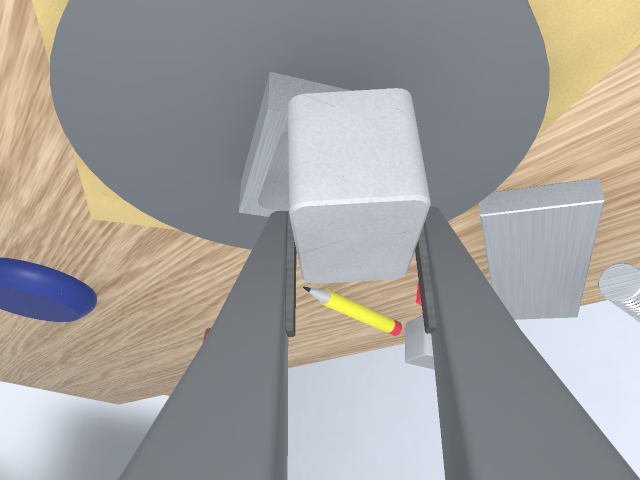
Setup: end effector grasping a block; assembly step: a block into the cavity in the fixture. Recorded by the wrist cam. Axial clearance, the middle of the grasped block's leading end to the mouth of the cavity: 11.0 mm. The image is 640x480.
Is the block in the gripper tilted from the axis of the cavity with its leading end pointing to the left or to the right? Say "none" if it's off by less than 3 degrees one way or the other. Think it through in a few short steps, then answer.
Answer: Leading end at (348, 149)
30 mm back along its center line: (356, 246)
If it were straight, that would be at (353, 245)
The difference has a component of 3.7 px to the right
At about 4.08 px/mm, that's 3.7 / 4.08 = 0.9 mm
Its tail end leans asin(0.9 / 30) = 2° that way, so its leading end points to the left
Final answer: none

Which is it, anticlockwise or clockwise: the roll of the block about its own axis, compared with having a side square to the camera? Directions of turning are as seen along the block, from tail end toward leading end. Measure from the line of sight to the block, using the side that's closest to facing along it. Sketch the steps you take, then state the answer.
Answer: Across its leading end, its midline runs from (296, 152) to (399, 145)
Square to the camera, that would run from (297, 154) to (399, 143)
So it's rolled about 4° clockwise
Final answer: Clockwise

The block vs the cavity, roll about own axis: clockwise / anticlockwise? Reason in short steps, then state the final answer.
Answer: Across its leading end, its midline runs from (296, 152) to (399, 145)
Matched to the cavity, that would run from (298, 140) to (394, 156)
So it's rolled about 19° anticlockwise
Final answer: Anticlockwise

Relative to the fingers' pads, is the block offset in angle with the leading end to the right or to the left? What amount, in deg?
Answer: Left, 2 degrees

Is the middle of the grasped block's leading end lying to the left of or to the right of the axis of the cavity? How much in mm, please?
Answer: Right, 11.1 mm

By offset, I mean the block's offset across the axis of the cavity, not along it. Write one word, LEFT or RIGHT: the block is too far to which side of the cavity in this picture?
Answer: RIGHT

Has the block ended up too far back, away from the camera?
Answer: No

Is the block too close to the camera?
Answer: Yes.

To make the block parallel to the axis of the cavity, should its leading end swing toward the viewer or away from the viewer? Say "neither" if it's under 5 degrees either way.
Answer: neither

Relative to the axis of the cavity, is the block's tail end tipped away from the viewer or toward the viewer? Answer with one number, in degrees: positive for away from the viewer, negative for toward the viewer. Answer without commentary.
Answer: 1
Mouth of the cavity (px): (312, 179)
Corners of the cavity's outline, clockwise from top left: (282, 126), (382, 146), (334, 219), (255, 207)
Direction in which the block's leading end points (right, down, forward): [-0.04, -0.89, 0.45]
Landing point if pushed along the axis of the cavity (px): (346, 118)
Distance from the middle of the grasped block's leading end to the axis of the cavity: 31.4 mm
